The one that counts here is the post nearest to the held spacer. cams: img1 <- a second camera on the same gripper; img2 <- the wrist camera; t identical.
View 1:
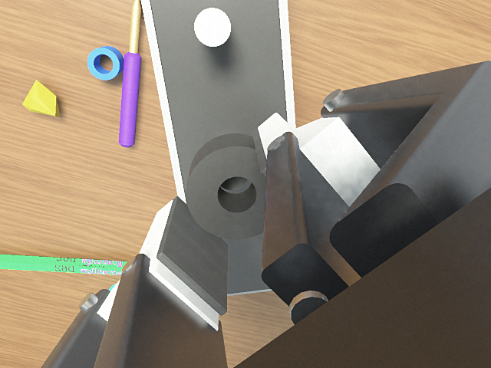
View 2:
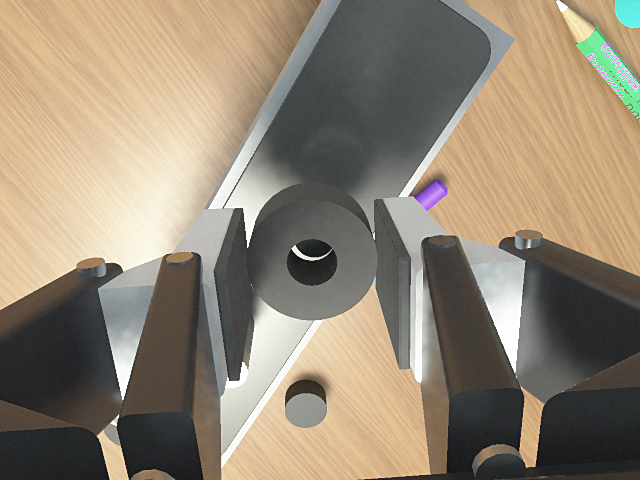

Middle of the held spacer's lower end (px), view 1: (235, 177)
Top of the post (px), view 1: (232, 175)
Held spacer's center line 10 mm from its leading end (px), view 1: (236, 188)
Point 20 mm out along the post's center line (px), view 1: (233, 200)
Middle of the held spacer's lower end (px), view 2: (311, 239)
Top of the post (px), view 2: (314, 238)
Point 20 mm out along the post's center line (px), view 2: (317, 270)
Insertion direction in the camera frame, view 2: [-0.04, -0.35, 0.94]
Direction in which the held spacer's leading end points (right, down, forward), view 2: [-0.02, -0.35, 0.94]
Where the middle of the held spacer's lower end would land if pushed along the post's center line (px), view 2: (311, 236)
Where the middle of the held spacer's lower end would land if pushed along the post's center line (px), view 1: (234, 175)
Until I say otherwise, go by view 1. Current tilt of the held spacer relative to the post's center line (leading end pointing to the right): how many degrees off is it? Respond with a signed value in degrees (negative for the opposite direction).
-1
